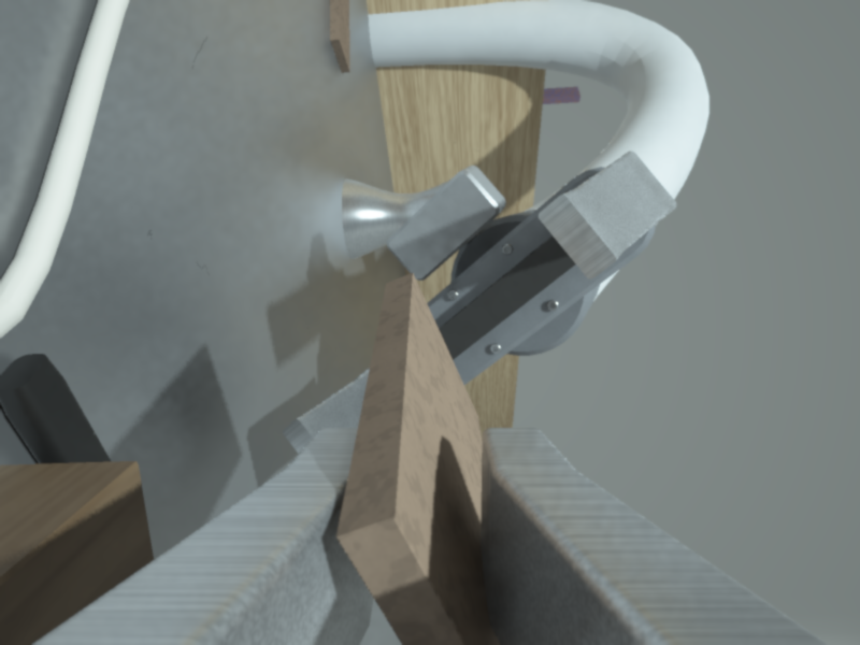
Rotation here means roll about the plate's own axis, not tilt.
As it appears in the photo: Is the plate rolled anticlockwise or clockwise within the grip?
anticlockwise
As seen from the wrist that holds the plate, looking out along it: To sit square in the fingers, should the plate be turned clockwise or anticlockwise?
clockwise
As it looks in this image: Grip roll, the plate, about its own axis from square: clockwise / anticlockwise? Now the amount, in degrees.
anticlockwise, 23°
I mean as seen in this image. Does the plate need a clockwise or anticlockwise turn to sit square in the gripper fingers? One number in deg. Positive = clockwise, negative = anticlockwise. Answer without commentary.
+23
